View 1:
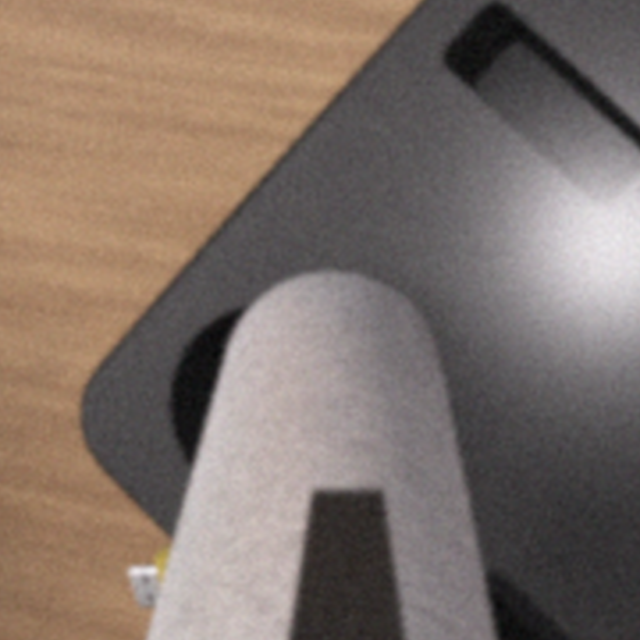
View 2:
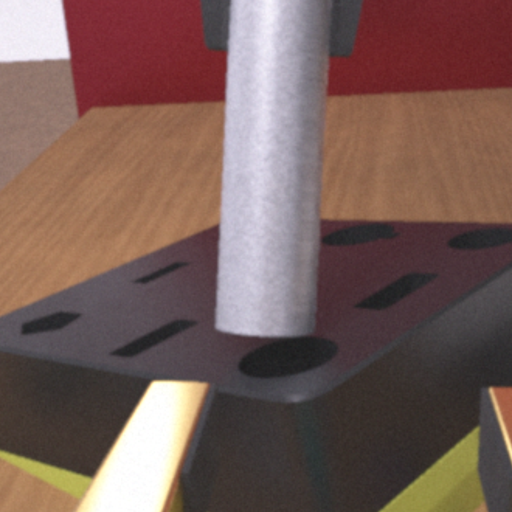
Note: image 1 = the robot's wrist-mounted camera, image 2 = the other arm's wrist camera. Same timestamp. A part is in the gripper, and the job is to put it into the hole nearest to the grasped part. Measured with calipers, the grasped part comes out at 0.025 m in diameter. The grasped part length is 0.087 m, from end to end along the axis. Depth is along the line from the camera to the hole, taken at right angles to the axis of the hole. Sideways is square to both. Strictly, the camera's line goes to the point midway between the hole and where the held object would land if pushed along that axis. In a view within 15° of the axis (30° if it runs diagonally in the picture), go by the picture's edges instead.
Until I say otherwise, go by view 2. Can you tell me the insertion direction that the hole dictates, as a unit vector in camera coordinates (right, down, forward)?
[0.18, 0.95, 0.26]

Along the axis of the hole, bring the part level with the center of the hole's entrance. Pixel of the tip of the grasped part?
(268, 346)

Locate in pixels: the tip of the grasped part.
(265, 329)

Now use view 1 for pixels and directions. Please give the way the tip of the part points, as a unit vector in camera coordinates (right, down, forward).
[0.01, -0.27, 0.96]

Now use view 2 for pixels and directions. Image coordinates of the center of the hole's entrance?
(288, 356)

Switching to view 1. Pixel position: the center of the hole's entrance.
(266, 407)

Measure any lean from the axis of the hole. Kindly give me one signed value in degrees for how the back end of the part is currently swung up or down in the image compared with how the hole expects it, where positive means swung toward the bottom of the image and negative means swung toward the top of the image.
+17.5°

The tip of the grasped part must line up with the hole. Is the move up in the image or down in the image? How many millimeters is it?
down, 0.1 mm

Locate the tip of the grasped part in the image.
(332, 375)

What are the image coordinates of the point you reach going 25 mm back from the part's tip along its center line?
(329, 462)

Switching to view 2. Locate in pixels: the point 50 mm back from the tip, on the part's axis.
(274, 131)

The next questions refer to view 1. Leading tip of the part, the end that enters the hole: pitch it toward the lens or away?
Toward the lens

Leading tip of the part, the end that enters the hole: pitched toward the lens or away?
Away

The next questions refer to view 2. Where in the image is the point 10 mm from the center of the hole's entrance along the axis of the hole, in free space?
(280, 318)

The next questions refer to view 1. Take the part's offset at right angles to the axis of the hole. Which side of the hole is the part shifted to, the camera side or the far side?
The camera side, 10.4 mm.

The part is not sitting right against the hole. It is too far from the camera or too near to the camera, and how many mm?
Too near to the camera, by 10.4 mm.

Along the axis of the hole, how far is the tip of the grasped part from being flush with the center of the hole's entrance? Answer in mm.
4.9 mm

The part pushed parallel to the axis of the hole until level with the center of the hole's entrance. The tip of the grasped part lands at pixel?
(341, 371)

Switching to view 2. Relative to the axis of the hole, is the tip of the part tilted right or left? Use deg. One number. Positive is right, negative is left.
-14.2

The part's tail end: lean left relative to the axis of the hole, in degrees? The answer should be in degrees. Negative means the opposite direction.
-14.2
